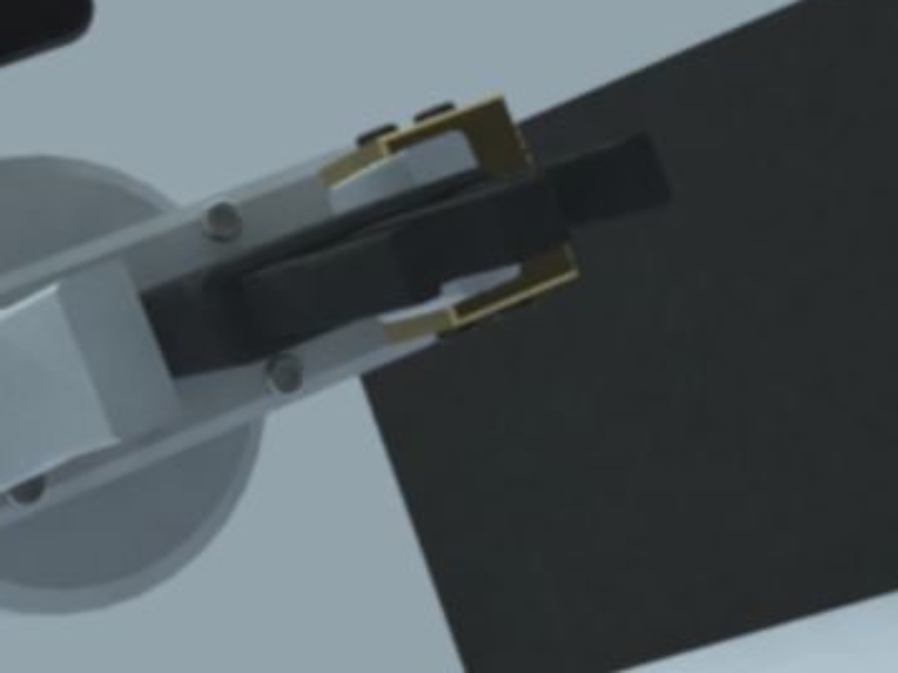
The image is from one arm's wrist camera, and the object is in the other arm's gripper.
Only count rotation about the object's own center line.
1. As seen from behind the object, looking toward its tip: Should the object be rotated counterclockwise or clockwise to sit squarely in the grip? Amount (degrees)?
0°
